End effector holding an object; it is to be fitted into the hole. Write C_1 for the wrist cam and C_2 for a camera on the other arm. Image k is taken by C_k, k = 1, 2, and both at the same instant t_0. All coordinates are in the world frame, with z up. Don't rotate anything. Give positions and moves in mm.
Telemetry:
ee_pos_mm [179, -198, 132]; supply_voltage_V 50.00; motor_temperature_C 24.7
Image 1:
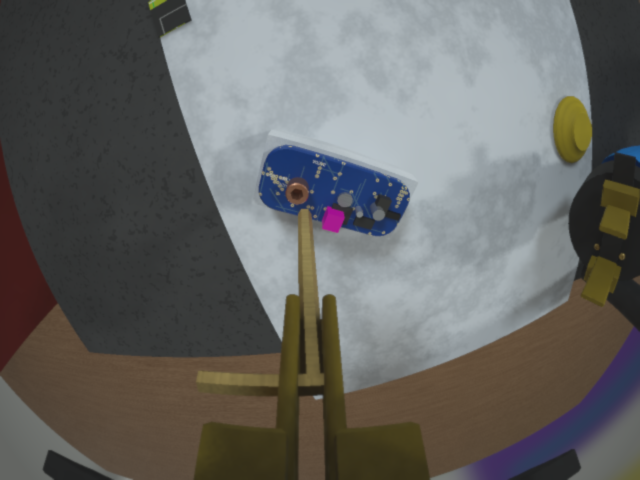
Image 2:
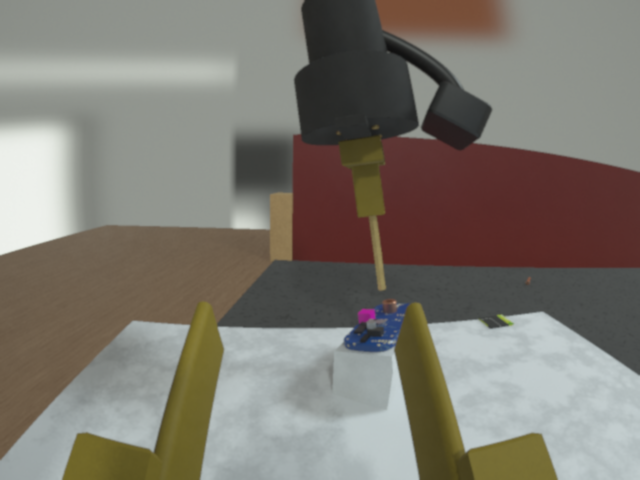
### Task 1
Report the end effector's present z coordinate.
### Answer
132

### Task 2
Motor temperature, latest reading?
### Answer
24.7 C
